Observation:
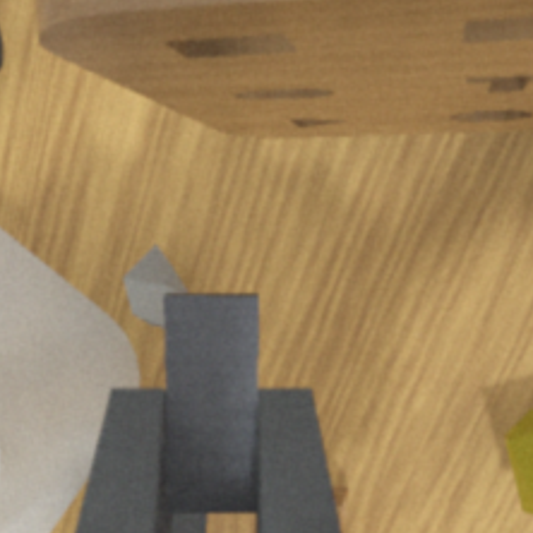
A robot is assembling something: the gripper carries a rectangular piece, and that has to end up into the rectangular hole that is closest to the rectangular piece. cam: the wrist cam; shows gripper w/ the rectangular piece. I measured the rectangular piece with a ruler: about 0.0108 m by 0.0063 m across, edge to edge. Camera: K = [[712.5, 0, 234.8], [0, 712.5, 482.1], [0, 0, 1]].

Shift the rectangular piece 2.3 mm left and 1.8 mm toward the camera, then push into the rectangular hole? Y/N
No. That move goes the wrong way. Twist the rectangular piece 14° counterclockwise, as seen from its tail end. Move the rectangular piece 2.3 mm right and 1.8 mm toward the camera. Then guide it straight in.

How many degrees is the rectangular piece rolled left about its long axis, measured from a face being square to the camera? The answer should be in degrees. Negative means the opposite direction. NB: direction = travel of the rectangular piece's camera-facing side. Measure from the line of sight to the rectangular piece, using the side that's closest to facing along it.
+2
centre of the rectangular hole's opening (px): [232, 47]
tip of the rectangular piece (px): [212, 294]
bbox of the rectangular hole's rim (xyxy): [162, 33, 298, 58]
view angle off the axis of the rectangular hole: 78°
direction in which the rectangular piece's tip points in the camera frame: [0.01, -0.95, -0.31]
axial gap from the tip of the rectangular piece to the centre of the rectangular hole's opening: 24.6 mm
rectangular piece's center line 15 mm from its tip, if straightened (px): [213, 420]
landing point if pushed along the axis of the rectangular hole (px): [209, 51]
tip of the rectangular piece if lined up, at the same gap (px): [232, 295]
